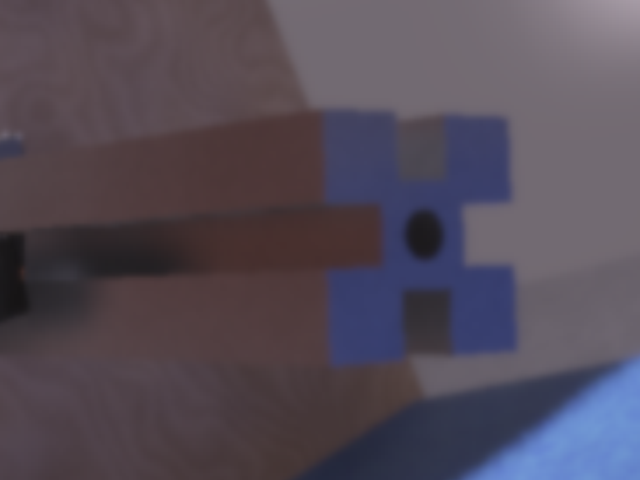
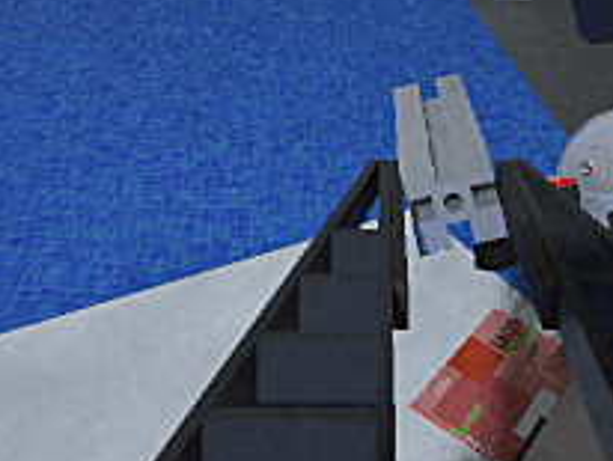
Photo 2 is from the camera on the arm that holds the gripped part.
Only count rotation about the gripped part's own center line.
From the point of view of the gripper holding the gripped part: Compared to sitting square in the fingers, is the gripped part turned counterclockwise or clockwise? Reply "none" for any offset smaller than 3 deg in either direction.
counterclockwise
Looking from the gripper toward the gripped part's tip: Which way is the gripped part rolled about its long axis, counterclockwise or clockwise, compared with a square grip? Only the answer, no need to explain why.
counterclockwise
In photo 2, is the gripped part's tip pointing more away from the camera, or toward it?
away
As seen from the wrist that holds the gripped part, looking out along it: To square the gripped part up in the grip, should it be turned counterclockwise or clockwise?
clockwise
